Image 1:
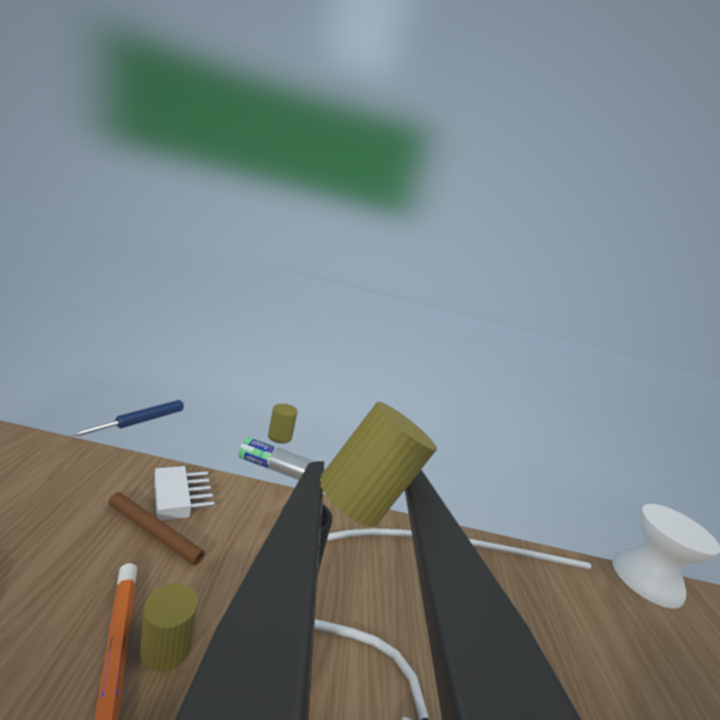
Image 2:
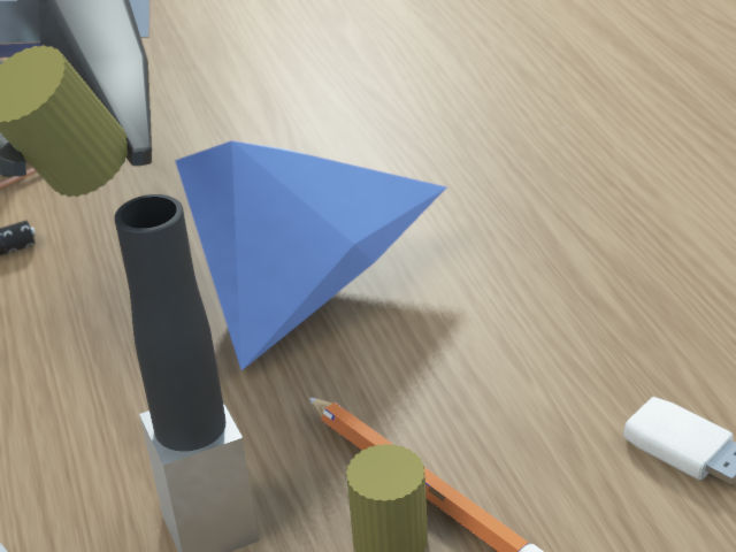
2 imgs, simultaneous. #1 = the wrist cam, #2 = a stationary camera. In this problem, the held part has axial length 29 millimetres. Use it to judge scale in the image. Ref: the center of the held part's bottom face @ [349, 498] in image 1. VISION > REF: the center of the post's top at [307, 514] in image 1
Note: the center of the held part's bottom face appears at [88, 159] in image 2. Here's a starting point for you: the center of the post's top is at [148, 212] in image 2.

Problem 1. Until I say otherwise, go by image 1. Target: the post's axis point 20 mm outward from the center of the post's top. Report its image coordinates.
[319, 464]
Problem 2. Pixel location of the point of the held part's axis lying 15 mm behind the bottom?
[379, 460]
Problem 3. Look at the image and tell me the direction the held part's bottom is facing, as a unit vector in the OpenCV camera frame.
[-0.59, 0.80, 0.12]
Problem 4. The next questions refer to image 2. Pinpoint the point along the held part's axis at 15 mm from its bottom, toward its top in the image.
[55, 120]
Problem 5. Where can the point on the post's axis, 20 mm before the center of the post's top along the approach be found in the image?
[134, 142]
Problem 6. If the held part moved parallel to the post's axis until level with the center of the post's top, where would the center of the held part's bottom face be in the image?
[99, 209]
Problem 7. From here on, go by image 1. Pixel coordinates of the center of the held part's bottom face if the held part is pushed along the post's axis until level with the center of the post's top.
[338, 535]
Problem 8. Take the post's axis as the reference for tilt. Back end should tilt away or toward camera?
toward
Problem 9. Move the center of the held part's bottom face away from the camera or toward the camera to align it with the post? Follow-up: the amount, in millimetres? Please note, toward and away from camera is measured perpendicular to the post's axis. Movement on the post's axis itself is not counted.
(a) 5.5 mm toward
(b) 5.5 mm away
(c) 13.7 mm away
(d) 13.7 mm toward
b
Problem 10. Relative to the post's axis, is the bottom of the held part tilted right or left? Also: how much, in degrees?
22 degrees left
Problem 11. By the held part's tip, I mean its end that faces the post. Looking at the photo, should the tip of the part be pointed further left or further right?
It should be pointed further right.
